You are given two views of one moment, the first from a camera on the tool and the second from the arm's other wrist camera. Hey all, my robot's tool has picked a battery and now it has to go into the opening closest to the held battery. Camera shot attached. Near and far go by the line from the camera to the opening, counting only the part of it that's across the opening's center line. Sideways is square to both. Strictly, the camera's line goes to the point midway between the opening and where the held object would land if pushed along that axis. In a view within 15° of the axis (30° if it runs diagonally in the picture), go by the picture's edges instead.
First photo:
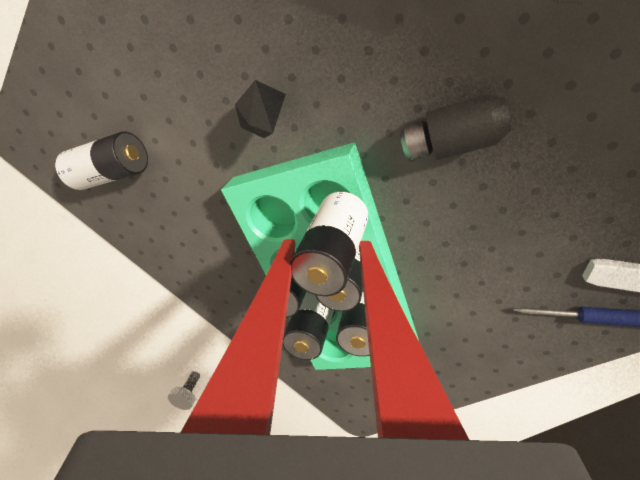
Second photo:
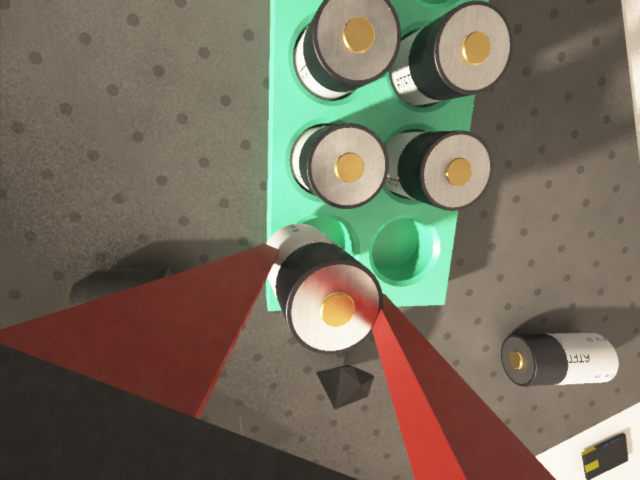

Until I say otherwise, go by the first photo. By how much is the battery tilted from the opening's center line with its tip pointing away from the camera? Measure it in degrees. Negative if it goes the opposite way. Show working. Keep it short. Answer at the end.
If it were straight, the battery would be seen about 31° from end-on
It's seen about 35° from end-on
Its rear end leans 35 - 31 = 4° further from the camera, so its tip points nearer to the camera
So: -4
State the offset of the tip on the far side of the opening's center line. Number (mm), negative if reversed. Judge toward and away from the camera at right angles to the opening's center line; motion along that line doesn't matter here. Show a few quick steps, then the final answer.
The first photo: tip at (344, 213), opening at (327, 206)
The second photo: tip at (297, 256), opening at (322, 251)
Let g be the gap along the axis, d the offset away from the first photo's camera, and s the offset to the right in the first photo
s ≈ 9.8 mm
In the first photo it looks -0.6 mm out along the axis: 0.51 g + 0.86 d - 0.04 s = -0.6
In the second photo it looks -8.8 mm across the axis (right is positive): 0.96 d - 0.26 s = -8.8
Solving: g = 10.6 mm, d = -6.5 mm
So: -6.5
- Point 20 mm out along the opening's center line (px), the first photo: (319, 224)
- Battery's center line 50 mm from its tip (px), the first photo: (317, 274)
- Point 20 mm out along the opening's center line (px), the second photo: (332, 267)
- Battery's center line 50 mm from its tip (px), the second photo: (336, 308)
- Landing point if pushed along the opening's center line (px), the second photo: (294, 249)
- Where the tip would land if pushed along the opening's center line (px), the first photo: (347, 204)
